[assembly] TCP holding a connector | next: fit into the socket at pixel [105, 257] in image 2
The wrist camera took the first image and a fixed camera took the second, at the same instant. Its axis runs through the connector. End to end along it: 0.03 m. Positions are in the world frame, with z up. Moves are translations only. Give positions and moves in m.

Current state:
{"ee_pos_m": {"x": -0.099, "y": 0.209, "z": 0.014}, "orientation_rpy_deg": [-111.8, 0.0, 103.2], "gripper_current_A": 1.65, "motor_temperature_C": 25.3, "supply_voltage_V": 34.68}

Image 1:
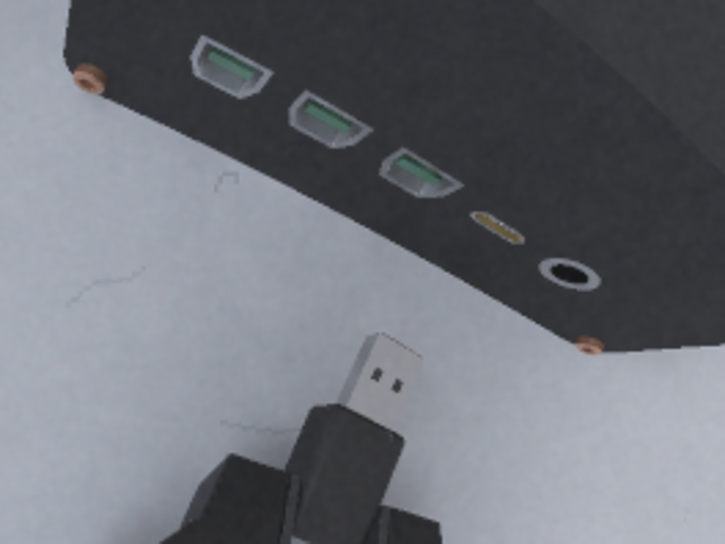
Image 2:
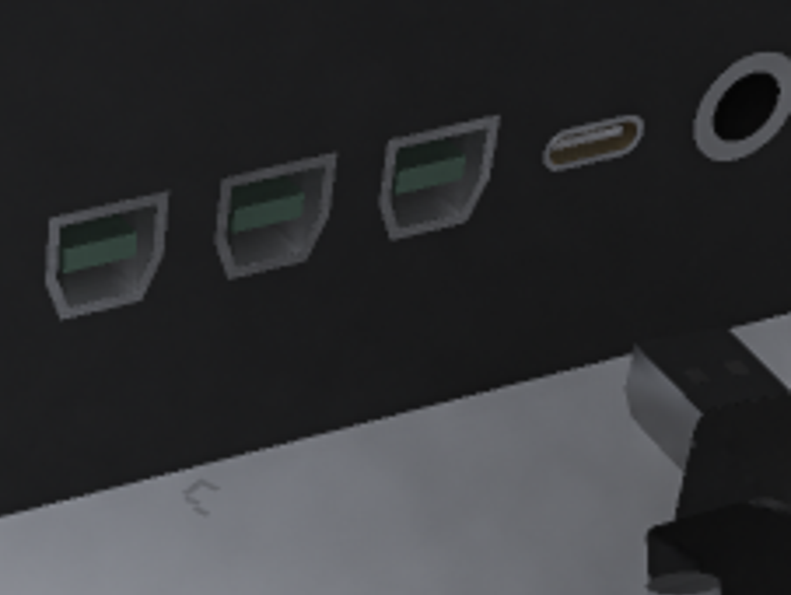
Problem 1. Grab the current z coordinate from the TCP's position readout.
0.014
